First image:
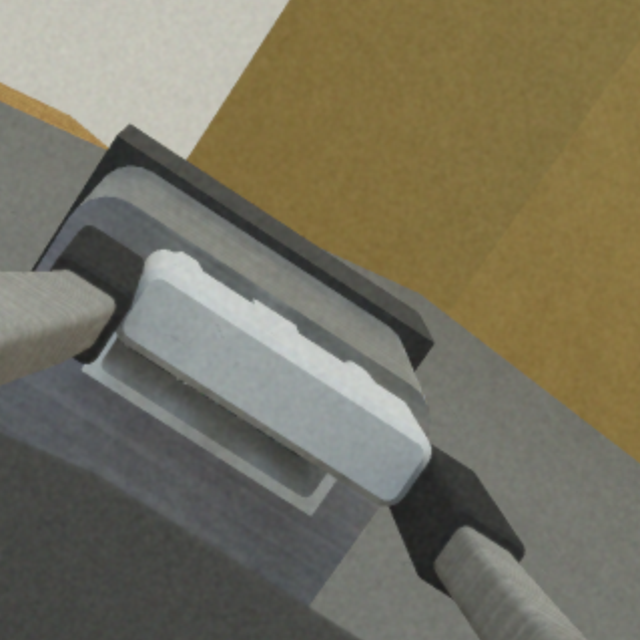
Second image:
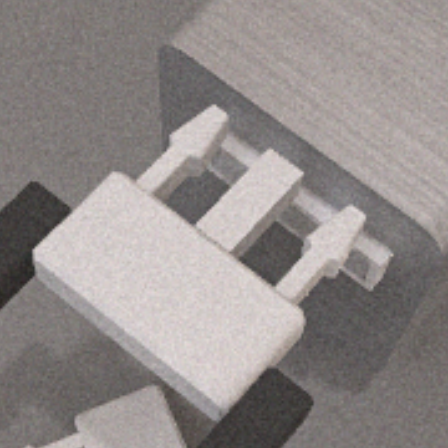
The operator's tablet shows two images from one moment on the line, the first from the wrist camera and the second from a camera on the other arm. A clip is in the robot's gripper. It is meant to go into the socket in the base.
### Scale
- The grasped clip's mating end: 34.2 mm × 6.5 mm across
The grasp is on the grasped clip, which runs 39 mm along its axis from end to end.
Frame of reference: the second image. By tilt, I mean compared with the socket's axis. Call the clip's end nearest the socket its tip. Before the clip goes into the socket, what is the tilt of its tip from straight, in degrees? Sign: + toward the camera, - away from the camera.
-3°
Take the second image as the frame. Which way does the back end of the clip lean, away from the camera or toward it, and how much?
Toward the camera, 3 degrees.
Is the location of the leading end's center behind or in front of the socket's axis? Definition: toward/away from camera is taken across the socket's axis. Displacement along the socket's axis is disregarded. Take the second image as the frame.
In front
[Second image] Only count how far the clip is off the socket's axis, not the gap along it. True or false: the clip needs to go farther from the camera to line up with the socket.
True
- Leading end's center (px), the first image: (261, 331)
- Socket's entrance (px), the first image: (217, 413)
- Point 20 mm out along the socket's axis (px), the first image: (212, 456)
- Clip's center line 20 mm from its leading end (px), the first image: (267, 359)
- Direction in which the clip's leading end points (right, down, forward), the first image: [0.00, -0.16, 0.99]
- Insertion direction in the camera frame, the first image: [0.03, -0.21, 0.98]
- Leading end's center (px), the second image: (285, 170)
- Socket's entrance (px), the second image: (286, 212)
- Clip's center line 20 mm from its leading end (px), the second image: (204, 255)
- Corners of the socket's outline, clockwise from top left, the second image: (209, 143), (370, 264), (363, 281), (208, 164)
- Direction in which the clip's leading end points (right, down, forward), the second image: [0.64, -0.72, 0.26]
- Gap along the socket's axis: 0.4 mm
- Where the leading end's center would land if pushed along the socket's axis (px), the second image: (287, 168)
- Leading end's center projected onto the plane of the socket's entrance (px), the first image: (261, 330)
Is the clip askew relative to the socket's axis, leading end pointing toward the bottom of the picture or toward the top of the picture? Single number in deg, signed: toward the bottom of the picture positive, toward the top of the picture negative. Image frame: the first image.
3
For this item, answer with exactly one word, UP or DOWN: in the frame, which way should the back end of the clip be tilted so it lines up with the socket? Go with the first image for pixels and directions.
DOWN
